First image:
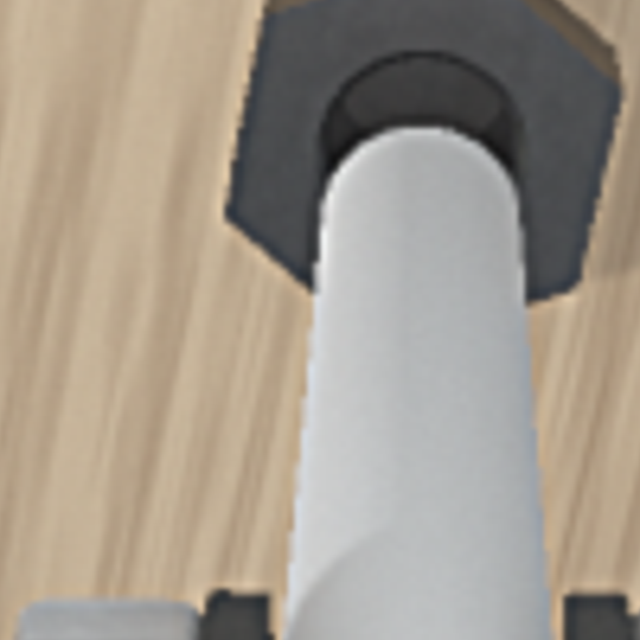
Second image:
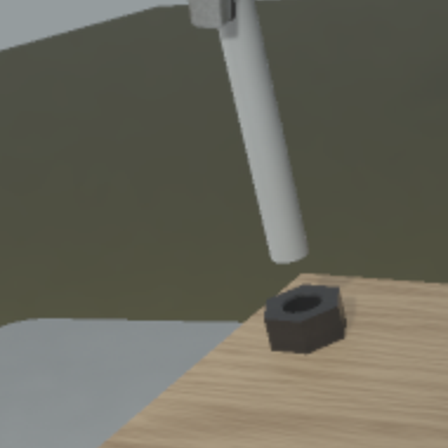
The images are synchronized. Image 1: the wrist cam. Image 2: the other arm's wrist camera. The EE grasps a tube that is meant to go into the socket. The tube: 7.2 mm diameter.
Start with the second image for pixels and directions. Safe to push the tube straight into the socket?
Yes. It's lined up and straight, so push it straight in.
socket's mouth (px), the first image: (422, 154)
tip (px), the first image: (421, 222)
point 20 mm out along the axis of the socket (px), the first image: (421, 301)
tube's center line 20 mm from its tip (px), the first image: (419, 393)
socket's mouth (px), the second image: (301, 302)
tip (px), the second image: (290, 254)
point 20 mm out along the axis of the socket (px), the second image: (279, 206)
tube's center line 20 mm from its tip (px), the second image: (267, 155)
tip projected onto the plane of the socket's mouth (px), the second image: (301, 302)
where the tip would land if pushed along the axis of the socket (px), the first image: (421, 152)
